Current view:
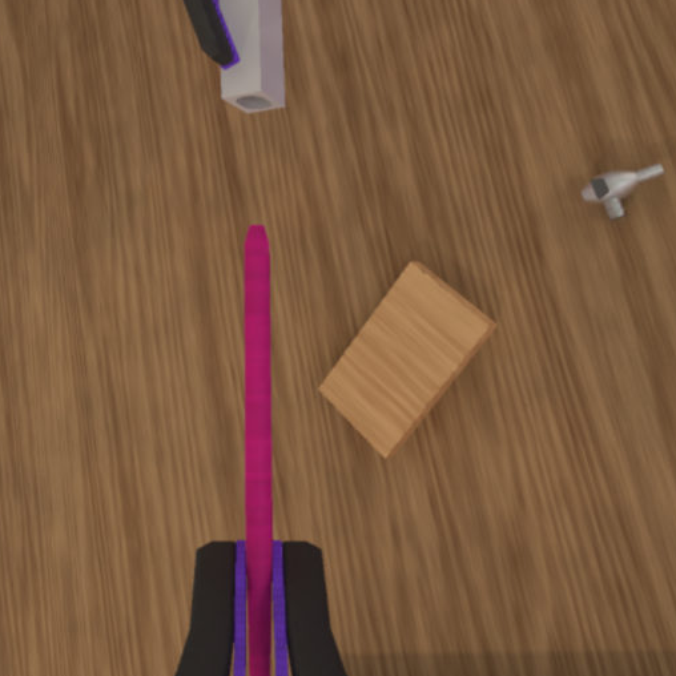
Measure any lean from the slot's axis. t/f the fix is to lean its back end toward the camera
false
